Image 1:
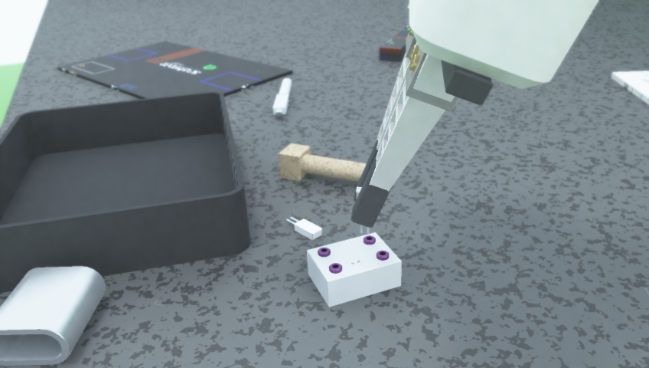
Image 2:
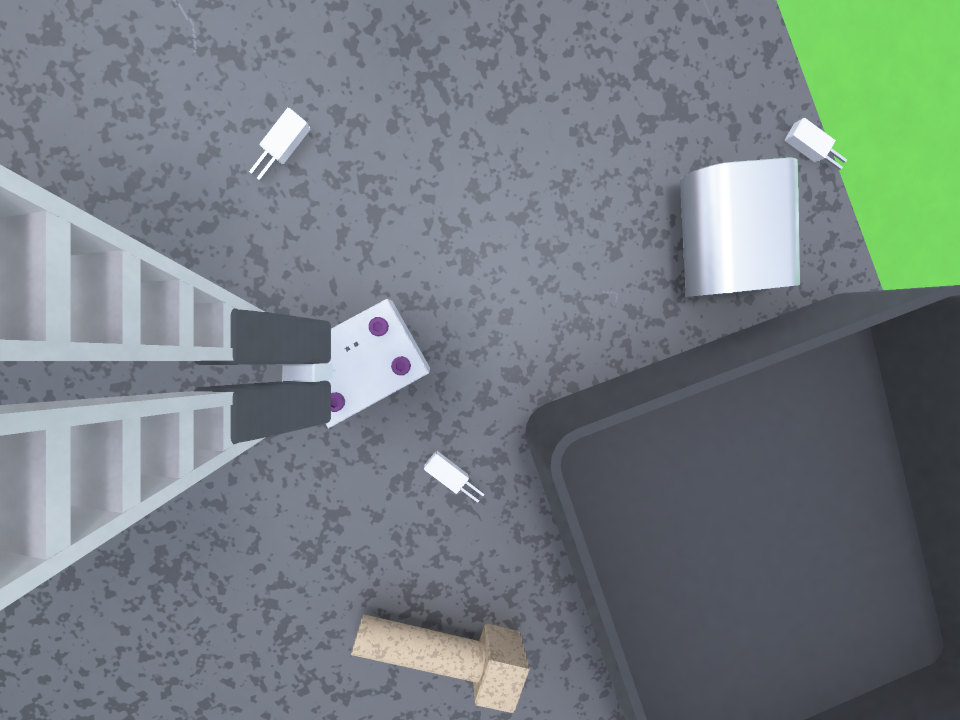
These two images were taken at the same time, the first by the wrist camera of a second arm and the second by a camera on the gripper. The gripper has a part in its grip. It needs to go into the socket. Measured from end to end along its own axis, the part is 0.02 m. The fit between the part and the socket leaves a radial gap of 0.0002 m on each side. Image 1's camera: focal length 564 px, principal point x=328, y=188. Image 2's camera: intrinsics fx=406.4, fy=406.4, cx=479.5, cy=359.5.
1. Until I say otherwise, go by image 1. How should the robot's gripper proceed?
Swing the part's rear end 6° further from the camera, pivoting on its leading end. Roll it 29° anticlockwise, as seen from its rear end. Move the part 3.8 mm to the left and 4.8 mm nearer to the camera. Then push it straight in.
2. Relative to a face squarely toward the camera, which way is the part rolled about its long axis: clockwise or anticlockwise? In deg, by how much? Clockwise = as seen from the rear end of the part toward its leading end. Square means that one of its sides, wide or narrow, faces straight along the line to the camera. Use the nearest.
Hard to tell from this view: probably between 10° clockwise and 38° anticlockwise. A closer look or another angle would help.
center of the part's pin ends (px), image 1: x=364, y=232
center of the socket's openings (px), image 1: x=355, y=262
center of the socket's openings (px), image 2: x=351, y=346
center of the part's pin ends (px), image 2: x=328, y=370
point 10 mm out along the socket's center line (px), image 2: x=342, y=349
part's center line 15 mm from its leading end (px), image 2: x=307, y=372
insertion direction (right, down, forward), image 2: [-0.09, -0.10, 0.99]
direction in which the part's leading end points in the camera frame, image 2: [-0.08, 0.00, 1.00]
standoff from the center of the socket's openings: 10.5 mm
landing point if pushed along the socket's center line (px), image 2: x=339, y=365
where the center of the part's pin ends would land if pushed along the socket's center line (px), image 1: x=365, y=255
